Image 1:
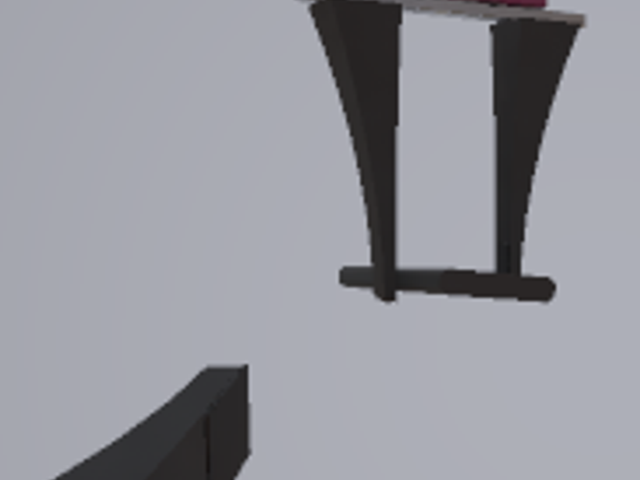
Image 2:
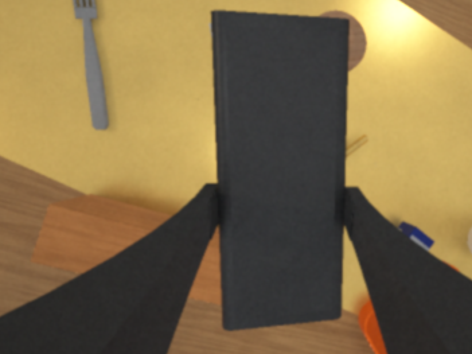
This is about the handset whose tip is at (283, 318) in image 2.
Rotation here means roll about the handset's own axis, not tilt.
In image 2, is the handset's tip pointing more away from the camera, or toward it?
away

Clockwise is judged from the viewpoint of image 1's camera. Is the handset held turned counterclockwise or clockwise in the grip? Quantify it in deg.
6.2 deg clockwise

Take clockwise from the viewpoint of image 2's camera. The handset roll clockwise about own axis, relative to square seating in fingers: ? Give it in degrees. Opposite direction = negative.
-6.2
